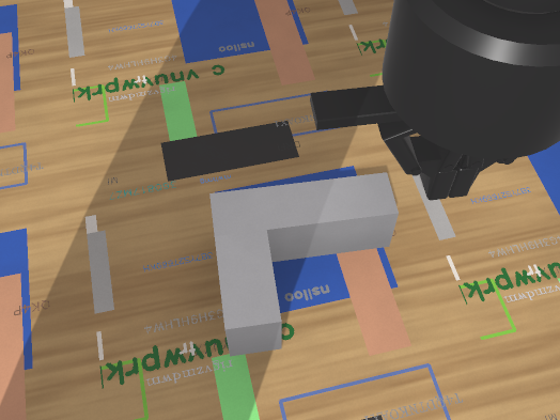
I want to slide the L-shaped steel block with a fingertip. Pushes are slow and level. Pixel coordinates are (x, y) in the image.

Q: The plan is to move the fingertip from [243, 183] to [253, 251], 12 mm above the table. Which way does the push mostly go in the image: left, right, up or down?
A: down

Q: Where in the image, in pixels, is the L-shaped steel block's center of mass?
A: [284, 245]

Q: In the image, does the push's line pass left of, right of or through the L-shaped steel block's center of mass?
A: Left of it

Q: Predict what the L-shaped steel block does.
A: It slides, and turns counterclockwise by about 15° (seen from above).
